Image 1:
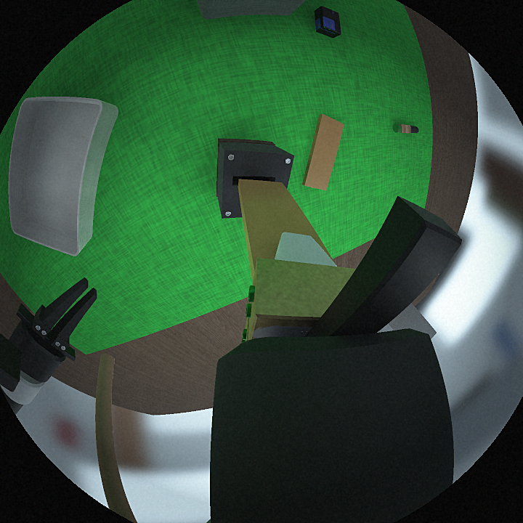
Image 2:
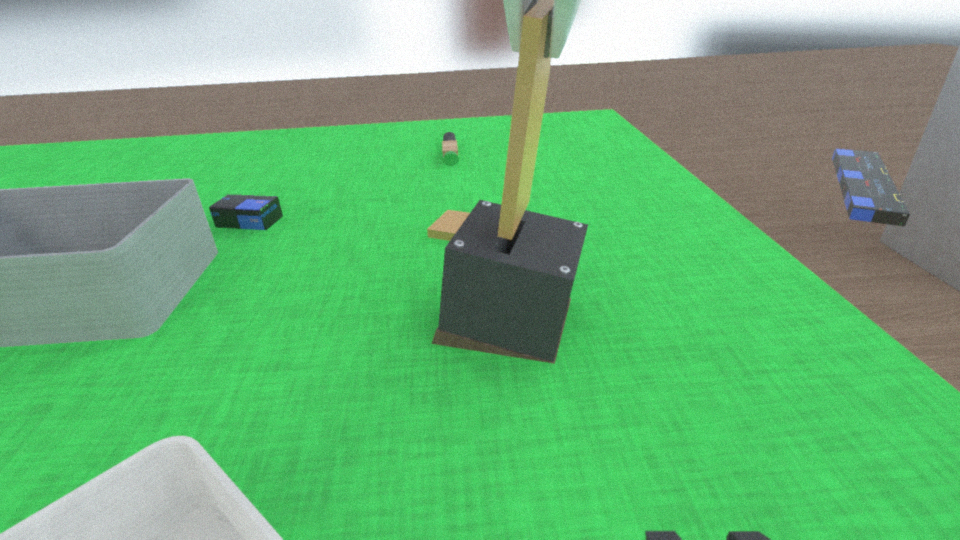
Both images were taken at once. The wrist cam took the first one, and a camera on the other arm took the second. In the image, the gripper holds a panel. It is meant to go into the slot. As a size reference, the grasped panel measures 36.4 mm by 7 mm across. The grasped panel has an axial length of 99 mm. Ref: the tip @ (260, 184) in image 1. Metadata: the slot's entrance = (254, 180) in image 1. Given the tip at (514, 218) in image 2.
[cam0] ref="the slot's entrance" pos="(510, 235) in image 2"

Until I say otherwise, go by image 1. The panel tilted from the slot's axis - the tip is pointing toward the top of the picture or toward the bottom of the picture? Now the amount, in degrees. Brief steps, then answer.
Tip at (260, 184)
50 mm back along its center line: (273, 214)
If it were straight, that would be at (282, 214)
The difference has a component of 1.3 px toward the top of the picture
At about 1.4 px/mm, that's 1.3 / 1.4 = 0.9 mm
Its rear end leans asin(0.9 / 50) = 1° that way, so its tip points toward the bottom of the picture
=> 1° down
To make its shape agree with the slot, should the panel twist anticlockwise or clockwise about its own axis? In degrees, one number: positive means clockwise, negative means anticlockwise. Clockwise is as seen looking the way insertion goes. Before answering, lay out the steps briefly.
Across its tip, its midline runs from (238, 182) to (281, 186)
Matched to the slot, that would run from (238, 183) to (281, 186)
So it's rolled about 1° clockwise
=> -1
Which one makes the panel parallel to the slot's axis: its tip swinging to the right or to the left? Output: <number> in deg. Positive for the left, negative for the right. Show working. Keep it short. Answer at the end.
Tip at (260, 184)
50 mm back along its center line: (273, 214)
If it were straight, that would be at (282, 214)
The difference has a component of 9.6 px to the left
At about 1.57 px/mm, that's 9.6 / 1.57 = 6.1 mm
Its rear end leans asin(6.1 / 50) = 7° that way, so its tip points to the right
=> 7
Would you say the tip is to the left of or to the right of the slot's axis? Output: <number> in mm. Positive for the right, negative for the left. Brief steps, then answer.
Tip at (260, 184), slot at (254, 180)
Gap along the axis ≈ 8.3 mm
Pushed straight in, it lands at (257, 180)
Its miss has a component of 3.2 px to the right
Scale that way ≈ 1.13 px/mm
Offset = 3.2 / 1.13 = 2.8 mm
=> 2.8
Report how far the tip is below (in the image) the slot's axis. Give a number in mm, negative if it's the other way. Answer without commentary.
0.5
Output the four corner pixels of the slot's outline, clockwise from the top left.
(233, 176), (275, 177), (274, 185), (232, 185)
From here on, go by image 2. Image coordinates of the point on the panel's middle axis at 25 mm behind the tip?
(520, 175)
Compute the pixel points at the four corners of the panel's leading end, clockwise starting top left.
(516, 199), (528, 202), (511, 240), (497, 236)
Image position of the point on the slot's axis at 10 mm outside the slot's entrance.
(513, 218)
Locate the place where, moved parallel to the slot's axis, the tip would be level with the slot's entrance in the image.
(511, 232)
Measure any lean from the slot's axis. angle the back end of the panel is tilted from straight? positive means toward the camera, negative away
+7°
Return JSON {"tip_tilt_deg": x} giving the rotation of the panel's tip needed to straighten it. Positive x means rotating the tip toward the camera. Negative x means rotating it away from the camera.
{"tip_tilt_deg": 7}
